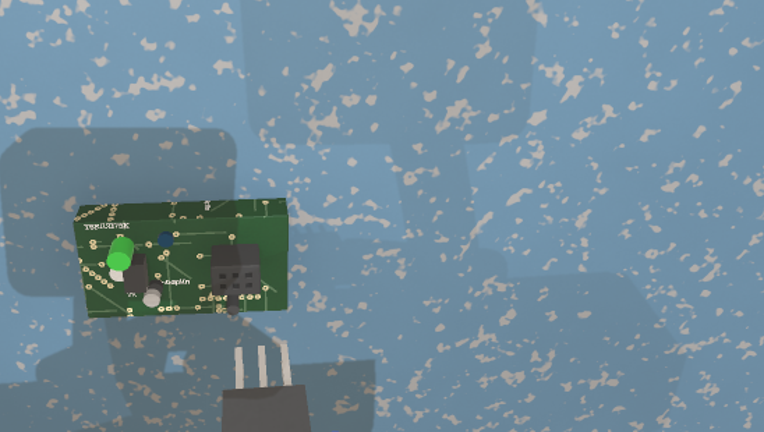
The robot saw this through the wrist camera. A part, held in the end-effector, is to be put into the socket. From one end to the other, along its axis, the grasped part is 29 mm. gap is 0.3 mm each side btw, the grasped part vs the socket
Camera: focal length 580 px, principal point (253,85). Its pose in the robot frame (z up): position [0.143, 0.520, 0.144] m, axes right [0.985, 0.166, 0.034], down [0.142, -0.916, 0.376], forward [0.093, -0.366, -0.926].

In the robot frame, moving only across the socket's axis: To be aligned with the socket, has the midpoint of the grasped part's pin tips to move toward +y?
No

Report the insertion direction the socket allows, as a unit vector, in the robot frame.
[0.00, 0.00, -1.00]

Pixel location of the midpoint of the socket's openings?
(235,281)

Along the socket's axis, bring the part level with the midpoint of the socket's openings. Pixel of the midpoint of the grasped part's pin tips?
(250,168)

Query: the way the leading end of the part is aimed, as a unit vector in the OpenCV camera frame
[-0.04, -0.39, 0.92]

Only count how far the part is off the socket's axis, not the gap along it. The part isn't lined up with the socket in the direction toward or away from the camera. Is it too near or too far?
Too near

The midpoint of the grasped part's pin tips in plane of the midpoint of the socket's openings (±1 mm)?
No

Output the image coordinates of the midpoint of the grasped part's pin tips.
(261,356)

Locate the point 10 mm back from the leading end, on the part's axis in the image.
(265,415)

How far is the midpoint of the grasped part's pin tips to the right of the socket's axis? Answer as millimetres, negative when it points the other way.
5

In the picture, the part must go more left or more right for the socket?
More left
